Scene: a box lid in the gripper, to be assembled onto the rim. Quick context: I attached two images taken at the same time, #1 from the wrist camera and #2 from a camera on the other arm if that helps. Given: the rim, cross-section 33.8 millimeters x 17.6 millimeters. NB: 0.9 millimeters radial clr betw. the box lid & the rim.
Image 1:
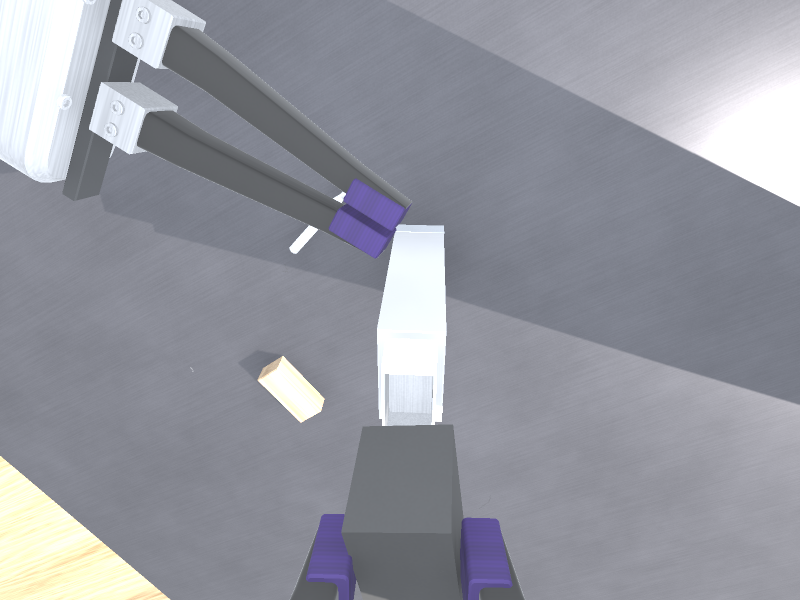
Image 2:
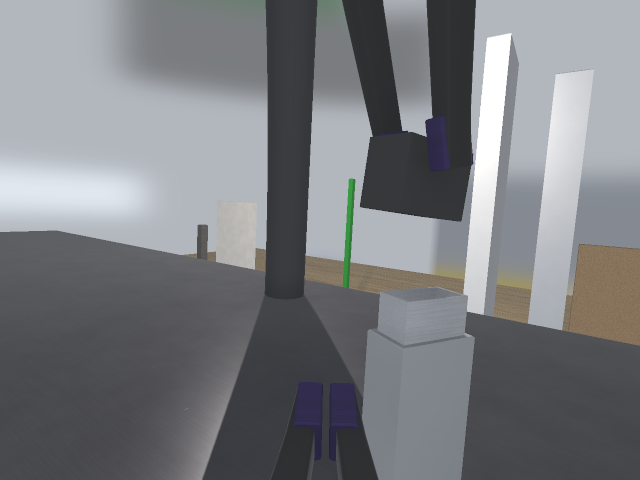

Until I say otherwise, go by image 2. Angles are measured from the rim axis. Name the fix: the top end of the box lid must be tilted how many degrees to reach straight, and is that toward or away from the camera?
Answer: 1.8 degrees toward the camera
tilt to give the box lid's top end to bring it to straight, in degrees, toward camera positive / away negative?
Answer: +1.8°
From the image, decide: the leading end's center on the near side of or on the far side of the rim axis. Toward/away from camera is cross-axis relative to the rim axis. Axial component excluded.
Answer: near side
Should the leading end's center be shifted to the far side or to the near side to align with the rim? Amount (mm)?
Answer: 2.4 mm to the far side
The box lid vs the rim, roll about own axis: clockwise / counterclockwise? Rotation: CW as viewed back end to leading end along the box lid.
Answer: counterclockwise
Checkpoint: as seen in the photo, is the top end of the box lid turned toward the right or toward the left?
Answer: right
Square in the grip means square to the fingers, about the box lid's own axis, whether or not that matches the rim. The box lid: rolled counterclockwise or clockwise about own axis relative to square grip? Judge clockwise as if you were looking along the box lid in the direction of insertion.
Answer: counterclockwise
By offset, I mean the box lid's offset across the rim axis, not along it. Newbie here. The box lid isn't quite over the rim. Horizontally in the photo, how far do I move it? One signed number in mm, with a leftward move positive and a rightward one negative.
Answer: -7.9 mm
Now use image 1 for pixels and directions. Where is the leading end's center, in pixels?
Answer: (416, 475)
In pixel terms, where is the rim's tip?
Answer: (408, 411)
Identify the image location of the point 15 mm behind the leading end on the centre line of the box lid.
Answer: (412, 527)
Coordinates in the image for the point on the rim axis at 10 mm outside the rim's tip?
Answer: (406, 433)
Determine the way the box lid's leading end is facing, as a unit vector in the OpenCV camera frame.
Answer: [0.10, -0.56, 0.83]
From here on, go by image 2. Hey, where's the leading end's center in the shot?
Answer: (411, 214)
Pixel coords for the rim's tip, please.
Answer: (424, 293)
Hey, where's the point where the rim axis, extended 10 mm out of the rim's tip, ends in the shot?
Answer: (426, 270)
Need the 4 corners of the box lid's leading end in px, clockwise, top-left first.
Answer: (359, 207), (399, 212), (461, 221), (420, 216)
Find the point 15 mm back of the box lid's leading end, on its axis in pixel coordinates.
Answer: (417, 179)
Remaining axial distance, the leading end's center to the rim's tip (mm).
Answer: 33.6 mm
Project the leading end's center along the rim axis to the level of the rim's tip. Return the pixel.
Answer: (405, 292)
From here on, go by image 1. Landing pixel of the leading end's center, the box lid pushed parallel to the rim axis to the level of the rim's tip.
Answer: (420, 394)
